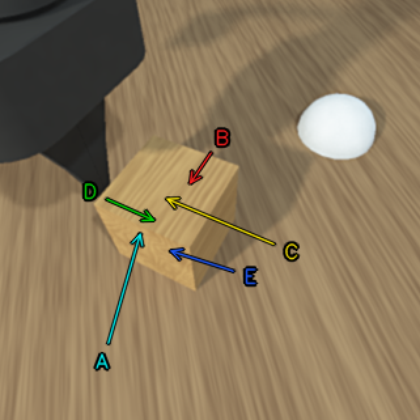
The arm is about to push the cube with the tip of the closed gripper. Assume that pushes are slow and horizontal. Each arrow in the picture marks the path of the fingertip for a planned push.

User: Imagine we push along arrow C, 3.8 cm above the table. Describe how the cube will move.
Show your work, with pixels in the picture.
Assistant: The push goes from (274, 244) to (167, 199).
In the picture, it goes mostly left.
The center of mass is at (174, 213). Projected to the push's height, it's at (172, 201).
The push's line passes through the center of mass.
Pushing left, through the center of mass, slides it with almost no turn.
Answer: It slides along with almost no turn.
